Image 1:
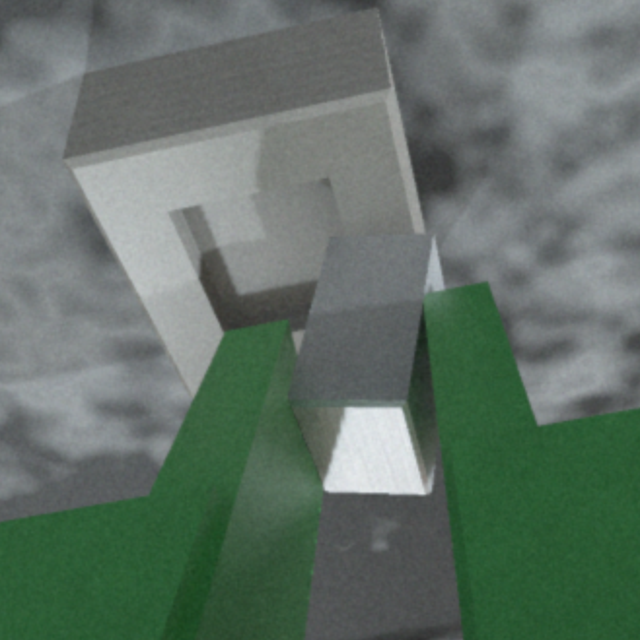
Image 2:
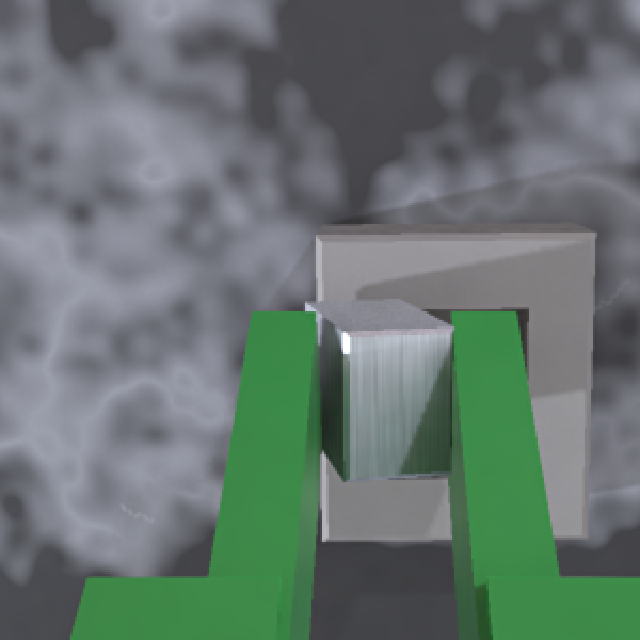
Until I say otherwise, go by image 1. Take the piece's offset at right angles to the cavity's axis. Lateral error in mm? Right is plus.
16.8 mm
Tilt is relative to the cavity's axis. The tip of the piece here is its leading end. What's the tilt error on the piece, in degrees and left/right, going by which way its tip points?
13° right
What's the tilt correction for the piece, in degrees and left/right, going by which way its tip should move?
13° left
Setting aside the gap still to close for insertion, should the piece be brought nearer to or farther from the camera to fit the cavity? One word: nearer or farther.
nearer
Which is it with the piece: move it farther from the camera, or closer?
Move it closer to the camera, 2.9 mm.
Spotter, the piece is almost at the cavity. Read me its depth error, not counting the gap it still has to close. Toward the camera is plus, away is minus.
-2.9 mm
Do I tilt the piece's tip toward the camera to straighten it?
No.
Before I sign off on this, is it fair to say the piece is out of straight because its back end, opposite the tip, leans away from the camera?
Yes
